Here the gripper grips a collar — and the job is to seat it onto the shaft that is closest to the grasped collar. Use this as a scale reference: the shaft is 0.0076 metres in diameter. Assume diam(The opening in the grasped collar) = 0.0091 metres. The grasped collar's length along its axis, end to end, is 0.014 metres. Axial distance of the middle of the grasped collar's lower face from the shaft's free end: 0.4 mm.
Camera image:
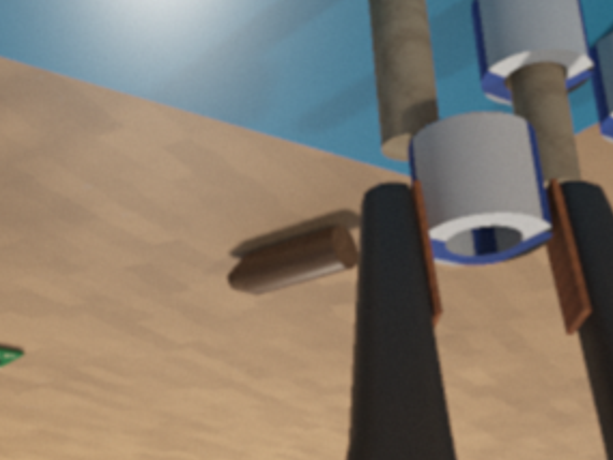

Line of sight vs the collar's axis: 62°
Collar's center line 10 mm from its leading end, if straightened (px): [479, 215]
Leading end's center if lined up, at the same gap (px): [412, 150]
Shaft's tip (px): [411, 147]
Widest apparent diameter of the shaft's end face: 61 px
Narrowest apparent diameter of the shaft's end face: 27 px
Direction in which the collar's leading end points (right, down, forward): [-0.01, -0.91, 0.42]
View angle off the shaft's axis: 63°
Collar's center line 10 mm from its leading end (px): [480, 214]
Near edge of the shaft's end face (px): [409, 133]
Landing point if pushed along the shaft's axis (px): [470, 139]

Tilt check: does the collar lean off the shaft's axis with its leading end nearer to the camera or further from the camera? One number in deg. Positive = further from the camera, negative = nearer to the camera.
2
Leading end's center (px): [470, 142]
